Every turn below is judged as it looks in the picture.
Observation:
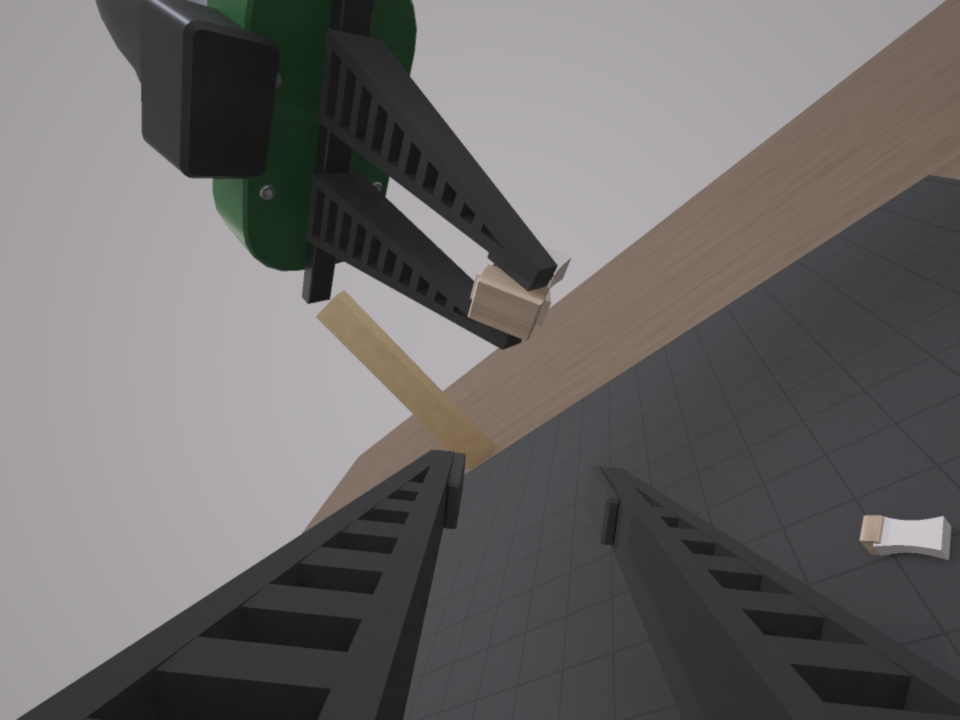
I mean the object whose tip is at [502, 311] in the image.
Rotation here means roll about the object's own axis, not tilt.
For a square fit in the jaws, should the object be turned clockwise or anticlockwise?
clockwise
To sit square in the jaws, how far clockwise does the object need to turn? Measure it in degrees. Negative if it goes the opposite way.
4
